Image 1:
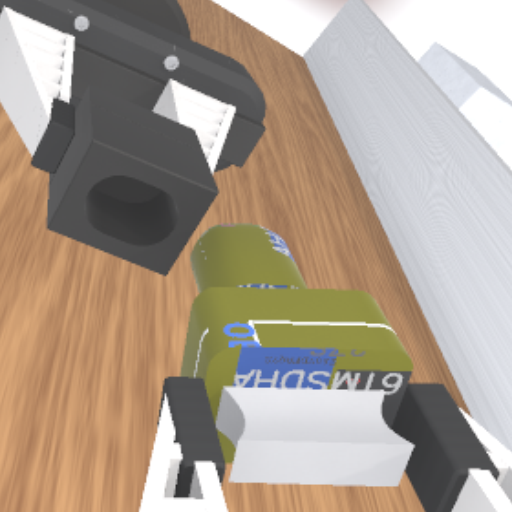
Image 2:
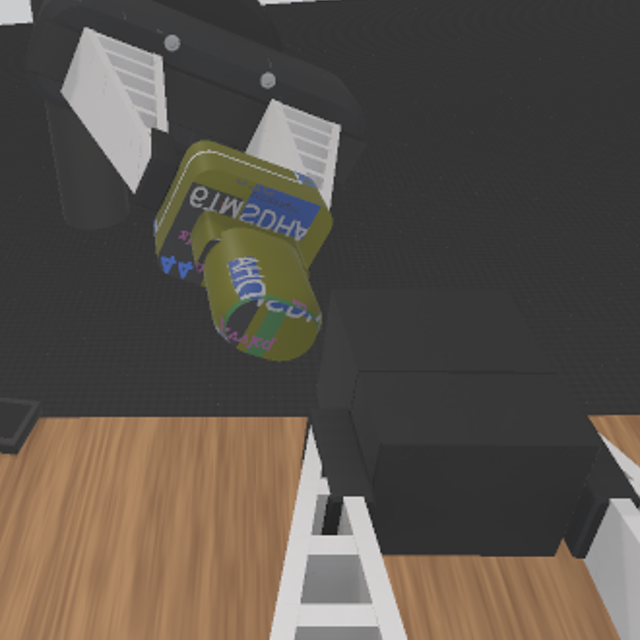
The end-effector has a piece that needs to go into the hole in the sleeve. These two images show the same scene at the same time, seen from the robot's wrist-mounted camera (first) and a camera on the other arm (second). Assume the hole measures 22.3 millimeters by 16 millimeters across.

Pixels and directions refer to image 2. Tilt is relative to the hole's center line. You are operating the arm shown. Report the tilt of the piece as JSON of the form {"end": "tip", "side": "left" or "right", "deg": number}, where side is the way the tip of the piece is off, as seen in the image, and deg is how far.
{"end": "tip", "side": "right", "deg": 4}
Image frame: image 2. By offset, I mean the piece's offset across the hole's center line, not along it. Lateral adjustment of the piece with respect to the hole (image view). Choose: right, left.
Right
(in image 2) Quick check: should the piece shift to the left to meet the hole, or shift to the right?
It should shift to the right.
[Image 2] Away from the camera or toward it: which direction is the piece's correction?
Away from the camera.
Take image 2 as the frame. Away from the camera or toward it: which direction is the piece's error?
Toward the camera.
